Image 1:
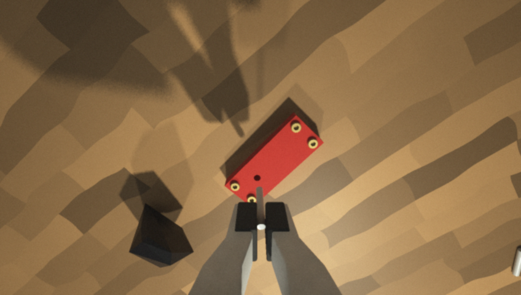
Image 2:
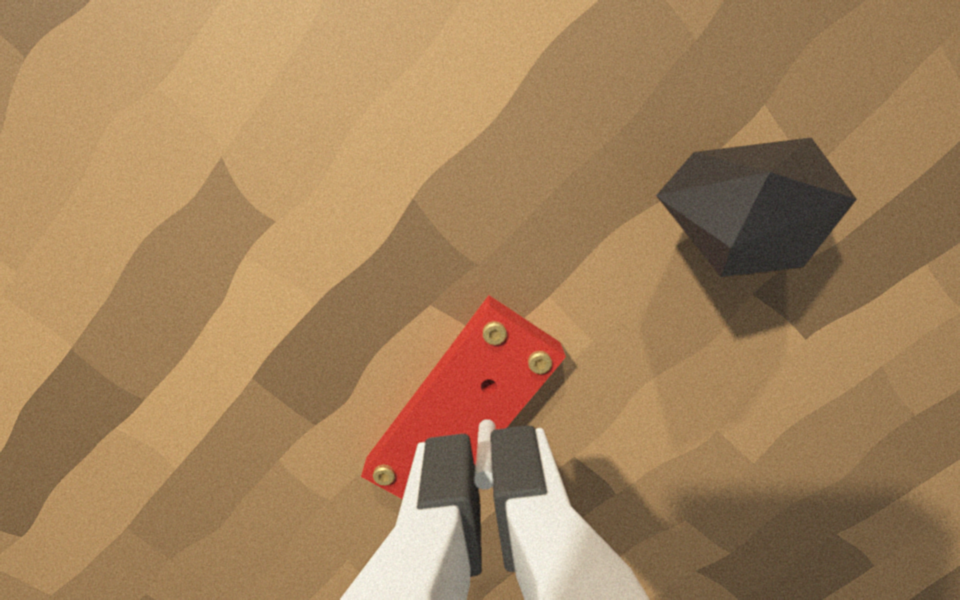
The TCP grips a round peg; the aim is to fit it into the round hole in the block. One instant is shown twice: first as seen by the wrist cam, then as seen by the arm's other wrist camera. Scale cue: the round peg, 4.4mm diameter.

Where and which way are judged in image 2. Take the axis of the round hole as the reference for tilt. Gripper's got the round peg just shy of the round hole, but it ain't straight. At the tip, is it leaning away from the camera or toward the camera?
Away

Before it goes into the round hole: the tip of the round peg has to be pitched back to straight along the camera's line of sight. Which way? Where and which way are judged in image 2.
Toward the lens

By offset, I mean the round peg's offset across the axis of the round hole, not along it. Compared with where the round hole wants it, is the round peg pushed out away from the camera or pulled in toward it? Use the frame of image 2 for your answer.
Pushed out

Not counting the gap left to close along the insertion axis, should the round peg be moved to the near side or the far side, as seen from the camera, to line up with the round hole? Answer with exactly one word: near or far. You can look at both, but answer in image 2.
near

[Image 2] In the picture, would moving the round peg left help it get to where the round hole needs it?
No

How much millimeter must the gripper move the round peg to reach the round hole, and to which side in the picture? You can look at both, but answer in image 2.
1 mm to the right

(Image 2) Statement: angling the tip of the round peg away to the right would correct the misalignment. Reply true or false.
false

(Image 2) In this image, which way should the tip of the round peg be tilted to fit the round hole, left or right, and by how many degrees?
Left, 2 degrees

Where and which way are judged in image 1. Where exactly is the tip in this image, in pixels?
[259, 189]

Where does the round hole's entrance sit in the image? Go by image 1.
[257, 177]

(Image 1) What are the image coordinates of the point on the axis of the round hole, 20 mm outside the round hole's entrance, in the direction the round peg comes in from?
[257, 193]

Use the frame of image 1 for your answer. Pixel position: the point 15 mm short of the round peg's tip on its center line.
[260, 207]

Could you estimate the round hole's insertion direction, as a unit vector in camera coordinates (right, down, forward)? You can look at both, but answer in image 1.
[-0.01, -0.35, 0.94]

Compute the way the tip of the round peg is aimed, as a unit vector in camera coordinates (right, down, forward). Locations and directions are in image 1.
[-0.03, -0.53, 0.85]

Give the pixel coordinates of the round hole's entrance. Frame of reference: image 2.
[488, 386]

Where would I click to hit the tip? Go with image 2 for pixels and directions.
[487, 427]

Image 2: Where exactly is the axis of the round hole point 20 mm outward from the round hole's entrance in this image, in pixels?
[491, 424]

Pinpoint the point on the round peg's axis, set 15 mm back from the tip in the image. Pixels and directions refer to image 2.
[486, 452]

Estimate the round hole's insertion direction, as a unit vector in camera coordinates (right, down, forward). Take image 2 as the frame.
[-0.01, -0.35, 0.94]

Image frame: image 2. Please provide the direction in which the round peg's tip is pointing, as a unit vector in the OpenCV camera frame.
[0.04, -0.16, 0.99]

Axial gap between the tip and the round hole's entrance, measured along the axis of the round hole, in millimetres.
18 mm

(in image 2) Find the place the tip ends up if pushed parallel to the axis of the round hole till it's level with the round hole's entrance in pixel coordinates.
[485, 392]

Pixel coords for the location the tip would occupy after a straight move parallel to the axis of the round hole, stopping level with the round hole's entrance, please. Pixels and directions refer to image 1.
[258, 175]

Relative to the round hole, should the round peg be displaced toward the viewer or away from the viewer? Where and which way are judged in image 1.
Away from the viewer

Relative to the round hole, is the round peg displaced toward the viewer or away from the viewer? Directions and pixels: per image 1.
Toward the viewer
